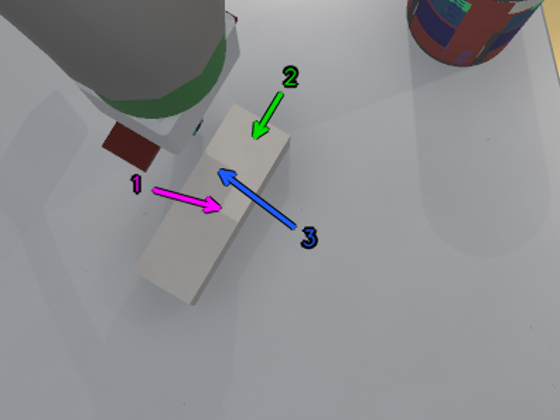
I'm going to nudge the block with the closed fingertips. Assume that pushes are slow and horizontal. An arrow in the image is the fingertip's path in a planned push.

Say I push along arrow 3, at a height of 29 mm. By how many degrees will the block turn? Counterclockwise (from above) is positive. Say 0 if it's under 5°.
26

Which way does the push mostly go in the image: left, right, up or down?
left

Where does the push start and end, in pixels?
From (293, 226) to (221, 172)
